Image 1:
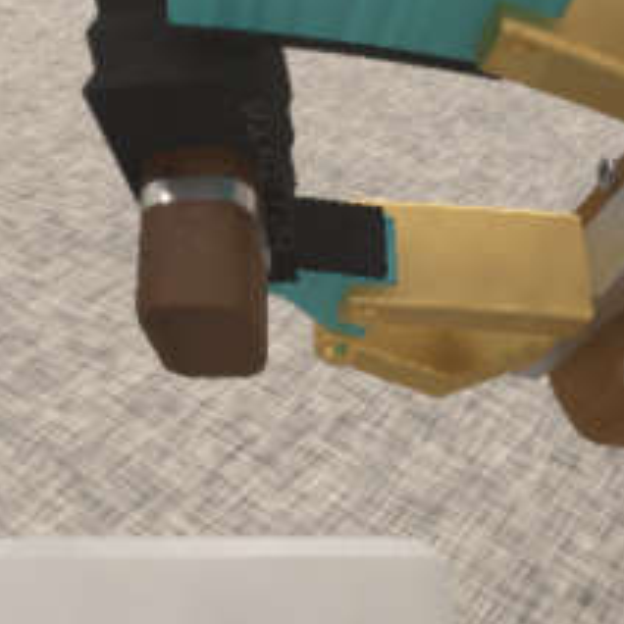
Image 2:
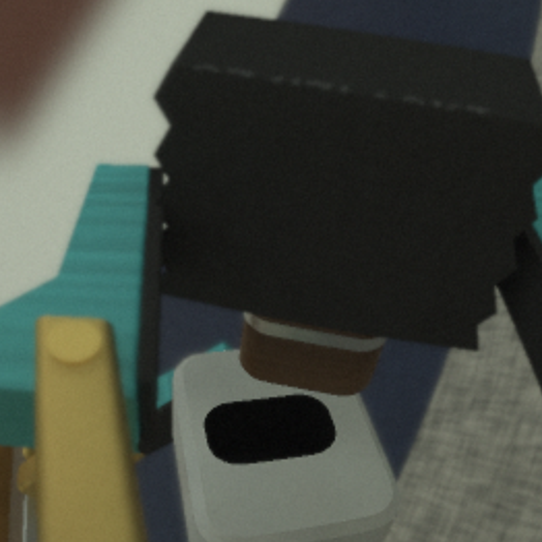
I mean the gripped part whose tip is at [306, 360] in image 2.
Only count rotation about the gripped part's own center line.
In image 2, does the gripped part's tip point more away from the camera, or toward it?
away
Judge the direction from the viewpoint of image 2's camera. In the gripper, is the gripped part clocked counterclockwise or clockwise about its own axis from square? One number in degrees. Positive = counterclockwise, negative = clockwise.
-16
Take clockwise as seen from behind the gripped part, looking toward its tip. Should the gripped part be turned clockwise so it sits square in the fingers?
no
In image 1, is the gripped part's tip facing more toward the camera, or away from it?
toward
